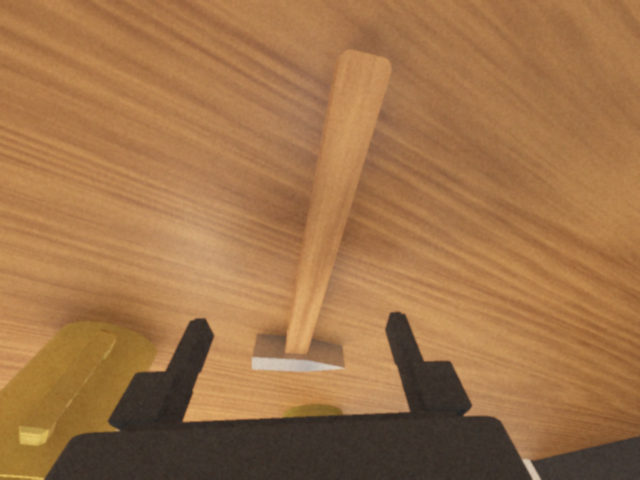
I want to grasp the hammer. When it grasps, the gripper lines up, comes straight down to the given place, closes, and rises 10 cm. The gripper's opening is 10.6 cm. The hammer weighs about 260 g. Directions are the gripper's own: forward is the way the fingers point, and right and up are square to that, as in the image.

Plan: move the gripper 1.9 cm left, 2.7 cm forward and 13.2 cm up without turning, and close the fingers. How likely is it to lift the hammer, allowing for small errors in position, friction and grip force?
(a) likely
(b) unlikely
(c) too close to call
b

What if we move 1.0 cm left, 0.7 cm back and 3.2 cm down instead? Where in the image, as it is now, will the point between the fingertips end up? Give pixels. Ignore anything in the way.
[286, 362]

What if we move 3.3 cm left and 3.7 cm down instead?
[255, 356]

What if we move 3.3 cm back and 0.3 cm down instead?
[297, 388]

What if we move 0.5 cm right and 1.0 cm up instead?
[307, 313]

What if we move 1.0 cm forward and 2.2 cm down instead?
[302, 330]

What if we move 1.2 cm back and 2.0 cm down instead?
[300, 361]

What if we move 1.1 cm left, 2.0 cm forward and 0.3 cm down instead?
[285, 300]
